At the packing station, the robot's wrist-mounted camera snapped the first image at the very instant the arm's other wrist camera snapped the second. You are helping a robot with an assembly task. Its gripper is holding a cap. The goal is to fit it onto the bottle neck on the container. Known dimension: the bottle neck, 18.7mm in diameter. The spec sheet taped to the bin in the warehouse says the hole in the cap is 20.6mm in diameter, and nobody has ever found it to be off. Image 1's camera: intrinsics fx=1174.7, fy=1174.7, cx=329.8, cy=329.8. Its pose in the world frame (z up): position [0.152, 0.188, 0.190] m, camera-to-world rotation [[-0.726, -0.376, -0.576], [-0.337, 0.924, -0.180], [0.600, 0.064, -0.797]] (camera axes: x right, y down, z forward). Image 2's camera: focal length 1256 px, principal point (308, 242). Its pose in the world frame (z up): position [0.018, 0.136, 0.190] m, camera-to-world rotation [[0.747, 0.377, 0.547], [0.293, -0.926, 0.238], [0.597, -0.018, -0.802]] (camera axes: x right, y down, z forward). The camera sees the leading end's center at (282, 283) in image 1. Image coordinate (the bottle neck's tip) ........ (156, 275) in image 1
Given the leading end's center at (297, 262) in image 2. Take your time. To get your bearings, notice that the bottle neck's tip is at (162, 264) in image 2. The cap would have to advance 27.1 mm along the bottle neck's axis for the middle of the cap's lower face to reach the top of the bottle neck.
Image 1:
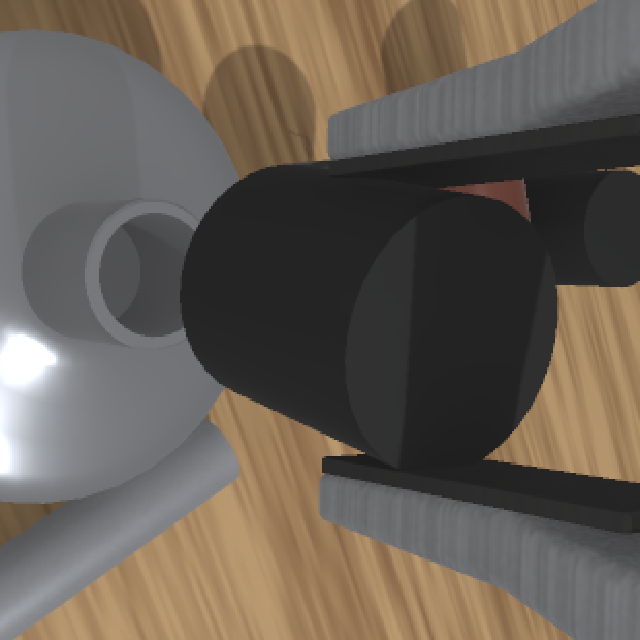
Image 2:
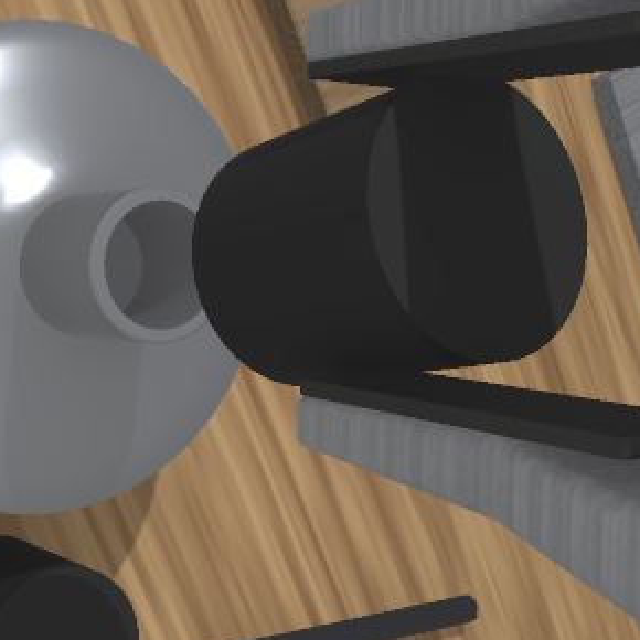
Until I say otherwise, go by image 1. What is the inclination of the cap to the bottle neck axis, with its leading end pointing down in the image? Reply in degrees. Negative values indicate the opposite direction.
-8.4
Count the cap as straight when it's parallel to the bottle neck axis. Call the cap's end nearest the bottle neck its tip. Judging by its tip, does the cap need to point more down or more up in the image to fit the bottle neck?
down
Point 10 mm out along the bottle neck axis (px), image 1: (197, 277)
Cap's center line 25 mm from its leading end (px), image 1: (442, 333)
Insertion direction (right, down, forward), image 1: [-0.60, -0.06, 0.80]
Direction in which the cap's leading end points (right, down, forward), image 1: [-0.60, -0.21, 0.78]
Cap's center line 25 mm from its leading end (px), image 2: (467, 218)
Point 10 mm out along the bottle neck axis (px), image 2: (207, 264)
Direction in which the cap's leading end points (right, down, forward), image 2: [-0.58, 0.16, 0.80]
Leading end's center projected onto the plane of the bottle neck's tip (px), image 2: (161, 263)
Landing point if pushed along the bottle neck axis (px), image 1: (157, 276)
